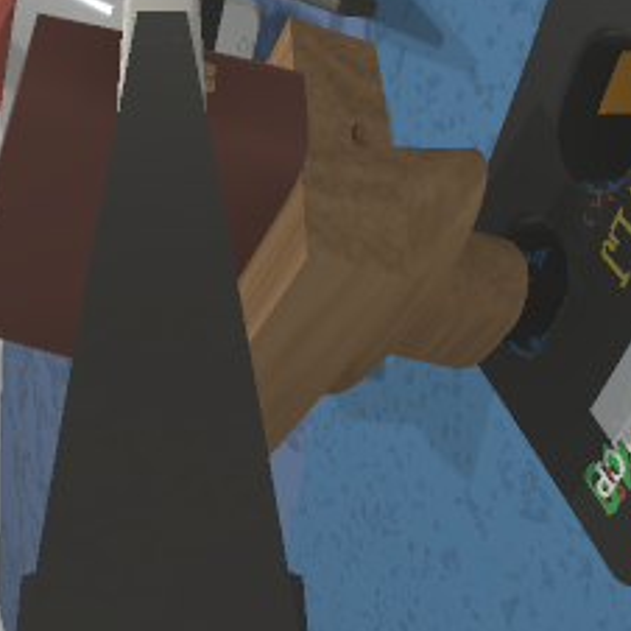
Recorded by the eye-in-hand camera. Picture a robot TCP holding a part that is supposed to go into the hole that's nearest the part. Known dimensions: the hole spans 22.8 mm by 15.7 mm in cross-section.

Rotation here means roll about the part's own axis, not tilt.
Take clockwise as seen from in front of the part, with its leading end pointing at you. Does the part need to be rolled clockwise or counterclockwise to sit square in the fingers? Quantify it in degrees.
6 deg clockwise
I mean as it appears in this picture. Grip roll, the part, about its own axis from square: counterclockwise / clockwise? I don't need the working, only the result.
Clockwise
